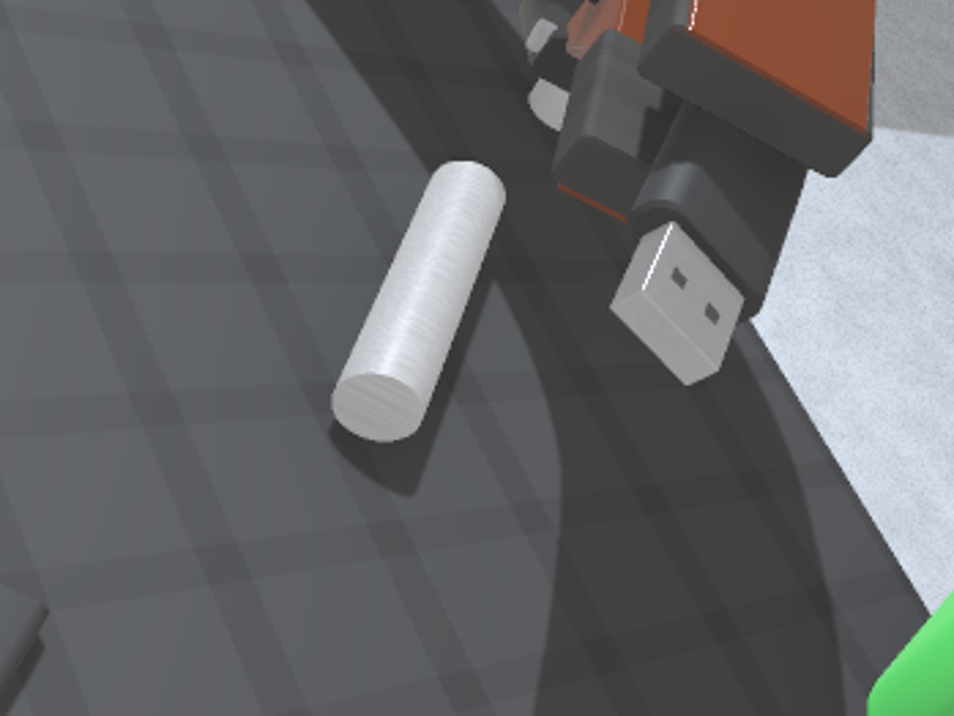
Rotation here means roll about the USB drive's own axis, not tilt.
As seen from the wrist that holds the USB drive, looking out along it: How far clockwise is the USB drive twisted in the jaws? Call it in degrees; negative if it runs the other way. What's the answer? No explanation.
-17
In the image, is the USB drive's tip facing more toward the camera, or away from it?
Toward
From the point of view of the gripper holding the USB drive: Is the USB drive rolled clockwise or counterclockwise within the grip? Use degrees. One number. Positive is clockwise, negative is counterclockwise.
-17
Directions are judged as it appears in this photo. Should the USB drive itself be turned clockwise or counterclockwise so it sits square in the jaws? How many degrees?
Counterclockwise, 17°
